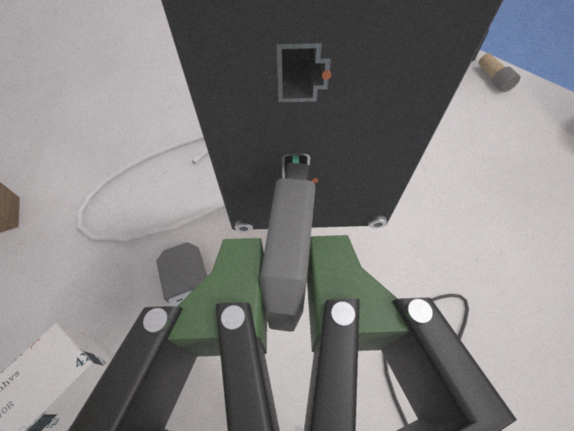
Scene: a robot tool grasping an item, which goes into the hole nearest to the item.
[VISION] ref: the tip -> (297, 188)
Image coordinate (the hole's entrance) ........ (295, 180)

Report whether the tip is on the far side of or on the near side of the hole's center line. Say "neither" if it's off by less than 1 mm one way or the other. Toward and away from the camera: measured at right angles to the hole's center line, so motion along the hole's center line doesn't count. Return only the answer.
near side
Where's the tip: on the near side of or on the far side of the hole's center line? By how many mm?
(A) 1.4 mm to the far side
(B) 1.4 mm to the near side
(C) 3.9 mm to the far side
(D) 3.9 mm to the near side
D
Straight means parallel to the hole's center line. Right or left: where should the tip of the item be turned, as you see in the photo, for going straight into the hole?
left
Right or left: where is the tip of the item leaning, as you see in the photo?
right
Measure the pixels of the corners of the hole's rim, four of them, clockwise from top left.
(284, 155), (307, 155), (304, 201), (285, 201)
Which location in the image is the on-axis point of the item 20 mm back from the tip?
(290, 248)
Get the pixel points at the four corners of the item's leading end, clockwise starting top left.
(286, 161), (310, 163), (306, 210), (287, 208)
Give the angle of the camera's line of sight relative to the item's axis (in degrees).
53.8
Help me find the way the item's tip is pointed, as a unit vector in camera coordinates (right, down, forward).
[0.12, -0.85, 0.52]
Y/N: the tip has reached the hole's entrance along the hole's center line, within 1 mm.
no
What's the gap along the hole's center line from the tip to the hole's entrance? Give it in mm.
6.0 mm
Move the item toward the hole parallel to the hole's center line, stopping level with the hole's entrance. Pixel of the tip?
(296, 172)
